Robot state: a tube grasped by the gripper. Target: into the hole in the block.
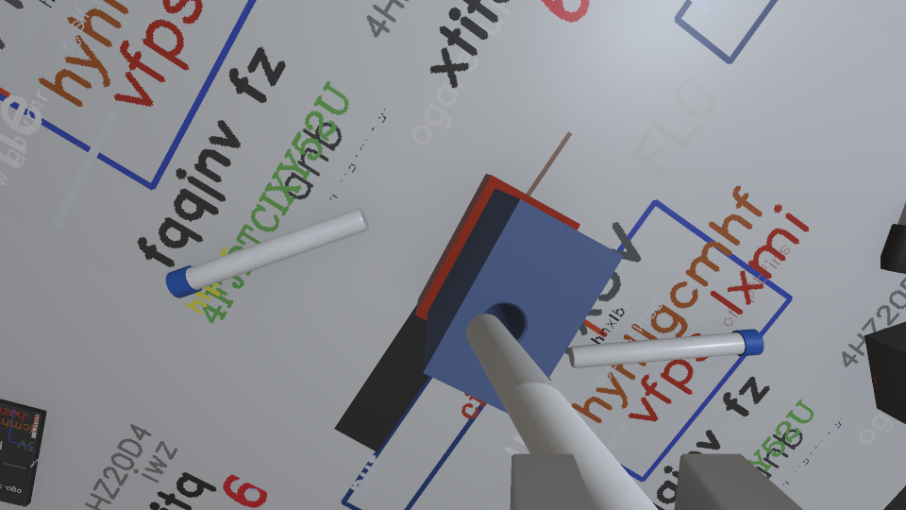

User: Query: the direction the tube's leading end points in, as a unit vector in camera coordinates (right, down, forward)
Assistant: [-0.18, -0.19, 0.97]
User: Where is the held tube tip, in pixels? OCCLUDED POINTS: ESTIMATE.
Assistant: (483, 331)
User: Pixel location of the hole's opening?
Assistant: (503, 325)
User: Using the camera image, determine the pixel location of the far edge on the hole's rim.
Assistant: (509, 345)
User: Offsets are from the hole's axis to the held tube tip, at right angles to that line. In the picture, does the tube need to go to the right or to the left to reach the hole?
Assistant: It needs to go to the right.
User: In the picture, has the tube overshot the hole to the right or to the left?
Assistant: It has overshot to the left.
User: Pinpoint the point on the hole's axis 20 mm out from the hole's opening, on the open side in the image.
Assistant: (514, 352)
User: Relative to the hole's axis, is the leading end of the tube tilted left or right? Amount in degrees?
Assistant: left, 8°
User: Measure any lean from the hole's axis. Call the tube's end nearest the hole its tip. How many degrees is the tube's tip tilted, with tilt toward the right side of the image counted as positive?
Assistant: -8°
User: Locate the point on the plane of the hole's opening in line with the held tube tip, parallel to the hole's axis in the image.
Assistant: (481, 320)
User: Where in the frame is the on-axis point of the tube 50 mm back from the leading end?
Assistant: (551, 429)
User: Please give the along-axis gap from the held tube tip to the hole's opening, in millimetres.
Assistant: 8.7 mm
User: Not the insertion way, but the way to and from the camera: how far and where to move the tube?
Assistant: 3.7 mm farther from the camera
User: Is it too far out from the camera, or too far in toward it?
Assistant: Too far in toward the camera, 3.7 mm.
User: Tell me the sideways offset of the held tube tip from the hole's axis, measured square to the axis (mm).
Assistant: 6.9 mm
